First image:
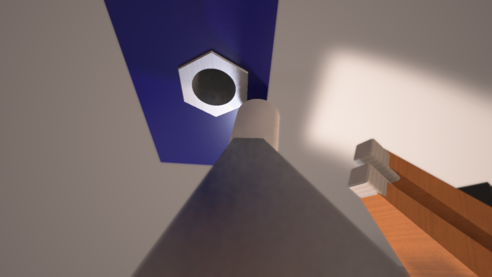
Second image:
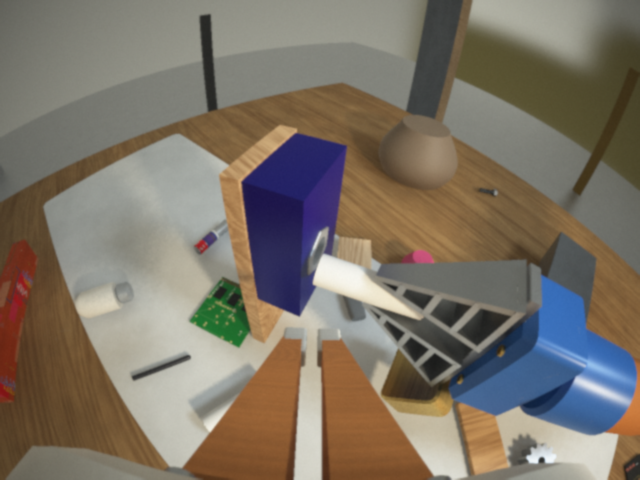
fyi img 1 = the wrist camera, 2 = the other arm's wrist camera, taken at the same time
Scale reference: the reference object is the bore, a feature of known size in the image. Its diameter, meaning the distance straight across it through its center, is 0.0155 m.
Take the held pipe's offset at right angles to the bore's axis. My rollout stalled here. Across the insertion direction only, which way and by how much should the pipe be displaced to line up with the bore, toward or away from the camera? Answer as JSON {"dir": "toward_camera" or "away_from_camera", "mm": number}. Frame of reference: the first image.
{"dir": "toward_camera", "mm": 5.2}
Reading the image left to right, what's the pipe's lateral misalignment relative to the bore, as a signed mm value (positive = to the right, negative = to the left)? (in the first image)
+16.8 mm
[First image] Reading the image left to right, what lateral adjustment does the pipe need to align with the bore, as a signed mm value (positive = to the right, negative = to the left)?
-16.8 mm
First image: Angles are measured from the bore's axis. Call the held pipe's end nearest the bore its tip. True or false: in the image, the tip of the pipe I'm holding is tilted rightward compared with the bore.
True
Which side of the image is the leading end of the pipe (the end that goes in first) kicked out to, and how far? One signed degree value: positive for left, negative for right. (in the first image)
-5.4°
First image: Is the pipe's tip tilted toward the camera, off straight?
No.
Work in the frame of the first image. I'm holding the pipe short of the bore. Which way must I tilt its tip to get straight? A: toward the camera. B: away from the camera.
A
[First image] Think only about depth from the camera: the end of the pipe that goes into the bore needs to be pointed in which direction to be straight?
Toward the camera
